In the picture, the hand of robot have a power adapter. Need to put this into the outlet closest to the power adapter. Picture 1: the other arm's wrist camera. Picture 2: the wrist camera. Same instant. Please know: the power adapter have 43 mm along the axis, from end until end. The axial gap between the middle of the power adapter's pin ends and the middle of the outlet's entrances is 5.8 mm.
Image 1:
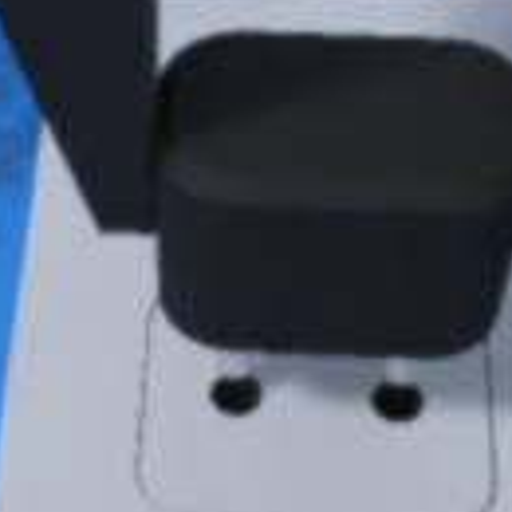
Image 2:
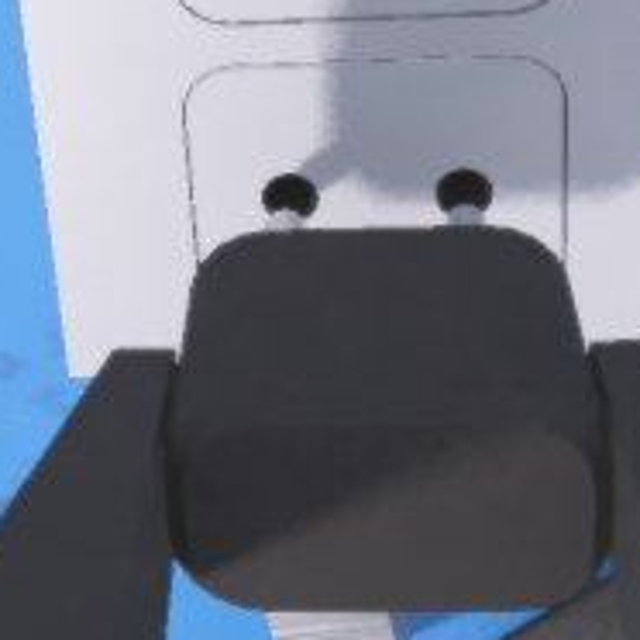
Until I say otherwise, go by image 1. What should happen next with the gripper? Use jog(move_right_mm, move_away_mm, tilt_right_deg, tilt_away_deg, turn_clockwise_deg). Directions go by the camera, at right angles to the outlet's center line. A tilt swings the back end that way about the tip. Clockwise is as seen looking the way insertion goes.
jog(0.3, -0.3, 0, 0, 0)
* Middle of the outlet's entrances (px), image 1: x=316, y=397
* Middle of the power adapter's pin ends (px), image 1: x=317, y=367
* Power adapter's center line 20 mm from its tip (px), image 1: x=329, y=260
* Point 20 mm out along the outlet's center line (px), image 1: x=328, y=295
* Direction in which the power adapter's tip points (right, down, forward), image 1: [0.00, 0.57, 0.82]
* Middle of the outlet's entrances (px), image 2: x=376, y=196
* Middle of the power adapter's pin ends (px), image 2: x=374, y=222
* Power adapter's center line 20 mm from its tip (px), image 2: x=379, y=339
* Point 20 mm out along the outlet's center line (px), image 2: x=381, y=304
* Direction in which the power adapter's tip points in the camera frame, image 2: [0.07, -0.36, 0.93]
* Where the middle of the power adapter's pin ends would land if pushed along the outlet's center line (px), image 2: x=373, y=194
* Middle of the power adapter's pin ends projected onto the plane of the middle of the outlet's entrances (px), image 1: x=314, y=395
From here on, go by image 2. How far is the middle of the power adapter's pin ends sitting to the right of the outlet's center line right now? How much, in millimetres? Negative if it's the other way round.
-0.3
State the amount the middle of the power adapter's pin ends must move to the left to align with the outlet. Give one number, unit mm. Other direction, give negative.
-0.3
